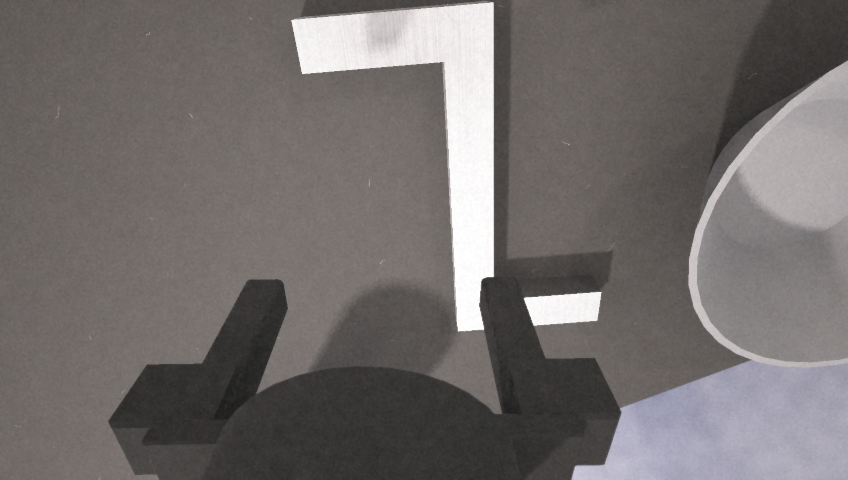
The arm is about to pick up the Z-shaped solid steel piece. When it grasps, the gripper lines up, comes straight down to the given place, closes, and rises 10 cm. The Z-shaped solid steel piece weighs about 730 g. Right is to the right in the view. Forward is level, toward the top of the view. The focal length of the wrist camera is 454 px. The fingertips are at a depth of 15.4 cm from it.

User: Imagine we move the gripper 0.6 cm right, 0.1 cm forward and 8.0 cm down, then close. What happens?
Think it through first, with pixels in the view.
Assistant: Open fingertips: [337, 193] and [470, 193]
Their height above the table: 0.8 cm
Way in: a finger hits the Z-shaped solid steel piece at [492, 209].
Answer: A finger hits the Z-shaped solid steel piece on the way in.
